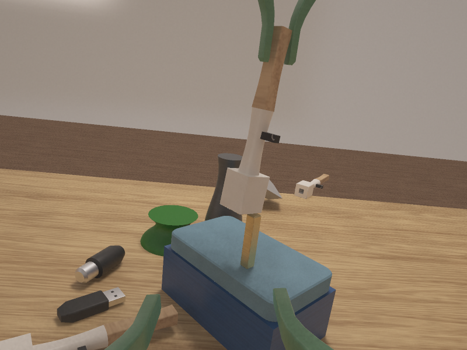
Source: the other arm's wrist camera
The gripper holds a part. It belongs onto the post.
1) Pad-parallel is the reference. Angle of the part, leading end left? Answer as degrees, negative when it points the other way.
7

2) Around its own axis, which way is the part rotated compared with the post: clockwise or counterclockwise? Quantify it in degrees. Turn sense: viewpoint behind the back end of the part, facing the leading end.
Clockwise, 1°

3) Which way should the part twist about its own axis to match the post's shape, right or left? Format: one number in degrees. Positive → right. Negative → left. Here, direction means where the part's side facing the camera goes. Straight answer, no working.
1

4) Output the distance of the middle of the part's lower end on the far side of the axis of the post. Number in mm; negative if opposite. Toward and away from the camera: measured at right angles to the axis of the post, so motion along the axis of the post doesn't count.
0

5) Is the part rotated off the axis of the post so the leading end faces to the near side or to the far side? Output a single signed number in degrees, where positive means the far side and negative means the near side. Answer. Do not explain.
-6

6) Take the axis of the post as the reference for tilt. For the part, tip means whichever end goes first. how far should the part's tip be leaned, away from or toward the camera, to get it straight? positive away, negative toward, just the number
+6°

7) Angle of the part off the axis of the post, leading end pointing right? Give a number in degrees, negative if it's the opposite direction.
-5

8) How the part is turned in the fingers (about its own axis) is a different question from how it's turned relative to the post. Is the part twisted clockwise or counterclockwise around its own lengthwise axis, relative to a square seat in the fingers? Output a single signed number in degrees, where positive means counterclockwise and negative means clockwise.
22

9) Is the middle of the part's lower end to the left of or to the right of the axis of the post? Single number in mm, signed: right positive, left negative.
-8

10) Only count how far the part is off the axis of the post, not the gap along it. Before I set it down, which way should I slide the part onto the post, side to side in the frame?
Right

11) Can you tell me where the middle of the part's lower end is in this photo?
(240, 208)

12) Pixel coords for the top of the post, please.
(254, 214)

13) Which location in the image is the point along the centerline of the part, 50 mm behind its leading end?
(259, 123)

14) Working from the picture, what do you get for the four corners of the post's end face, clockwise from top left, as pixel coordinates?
(248, 213), (254, 211), (260, 214), (254, 216)

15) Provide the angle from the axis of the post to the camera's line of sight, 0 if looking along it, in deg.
67°

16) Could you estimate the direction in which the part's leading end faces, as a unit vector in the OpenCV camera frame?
[-0.21, 0.96, 0.19]

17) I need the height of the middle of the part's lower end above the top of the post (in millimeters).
2 mm

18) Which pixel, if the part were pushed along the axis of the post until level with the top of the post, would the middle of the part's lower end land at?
(240, 211)

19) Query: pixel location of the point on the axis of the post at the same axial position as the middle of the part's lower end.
(254, 210)
